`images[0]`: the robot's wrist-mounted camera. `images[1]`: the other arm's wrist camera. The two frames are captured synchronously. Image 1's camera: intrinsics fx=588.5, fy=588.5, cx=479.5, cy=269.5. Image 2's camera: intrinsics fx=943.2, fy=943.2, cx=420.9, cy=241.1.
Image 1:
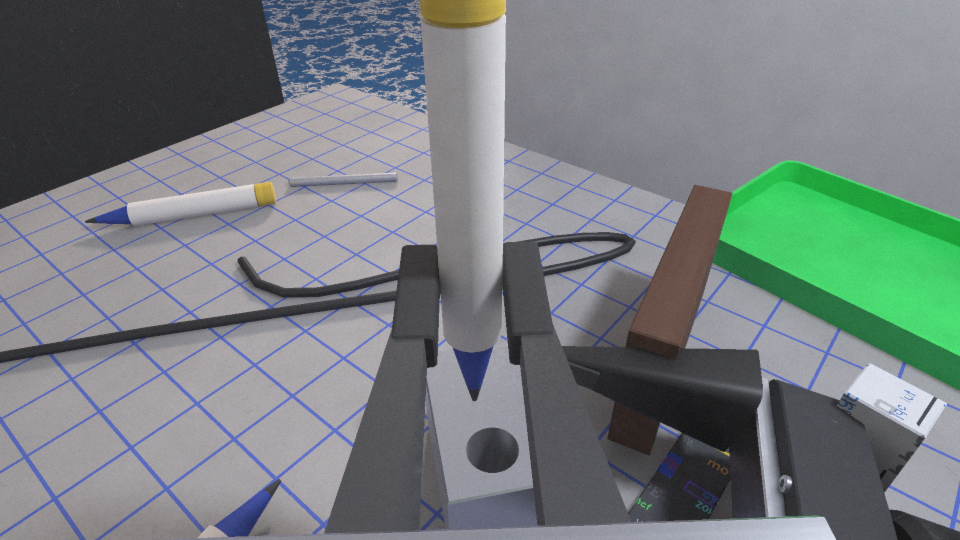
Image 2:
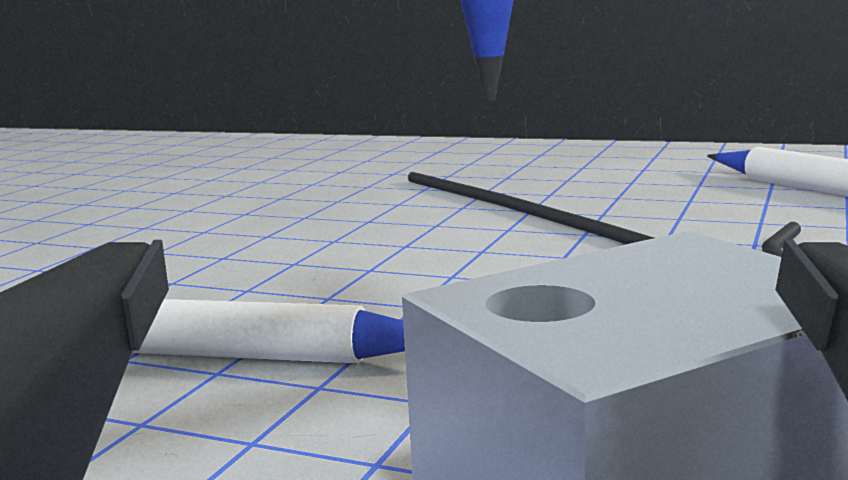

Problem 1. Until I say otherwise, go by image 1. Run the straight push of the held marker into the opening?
No. Move the held marker 5.1 mm right and 5.3 mm to the far side. Then slide it straight in.
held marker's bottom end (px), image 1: (474, 399)
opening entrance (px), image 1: (492, 449)
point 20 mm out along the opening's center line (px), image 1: (492, 409)
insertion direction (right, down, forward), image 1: [0.01, 0.79, 0.62]
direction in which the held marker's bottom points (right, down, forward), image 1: [0.01, 0.79, 0.62]
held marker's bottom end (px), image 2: (490, 100)
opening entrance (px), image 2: (540, 302)
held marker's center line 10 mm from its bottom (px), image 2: (488, 31)
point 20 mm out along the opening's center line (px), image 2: (537, 176)
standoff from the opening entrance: 31.2 mm
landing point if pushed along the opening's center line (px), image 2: (496, 297)
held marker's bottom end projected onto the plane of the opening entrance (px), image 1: (476, 464)
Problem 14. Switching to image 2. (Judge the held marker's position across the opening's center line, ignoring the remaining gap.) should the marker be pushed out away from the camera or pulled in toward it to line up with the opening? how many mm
pulled in toward the camera, 2.7 mm
